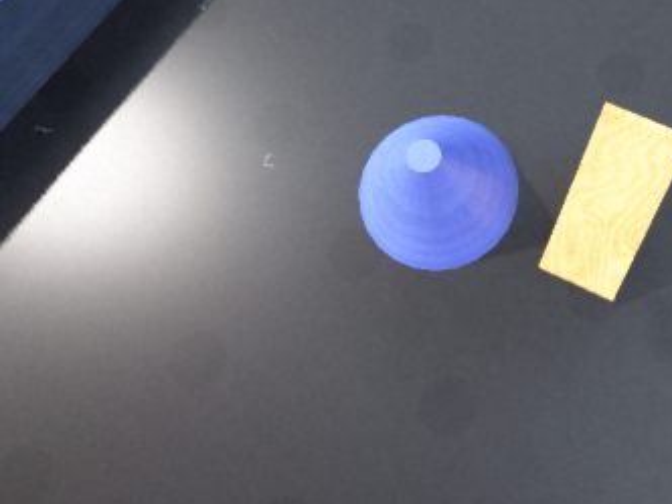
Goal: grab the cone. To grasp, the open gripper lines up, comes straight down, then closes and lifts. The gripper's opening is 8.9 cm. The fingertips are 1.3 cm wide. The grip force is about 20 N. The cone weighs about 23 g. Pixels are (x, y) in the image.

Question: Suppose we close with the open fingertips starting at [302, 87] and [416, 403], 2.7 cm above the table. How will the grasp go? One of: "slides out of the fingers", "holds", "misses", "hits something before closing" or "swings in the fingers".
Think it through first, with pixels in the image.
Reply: Way in: clear.
Between the pads: nothing. They close 0.9 cm to the side of it.
Answer: misses
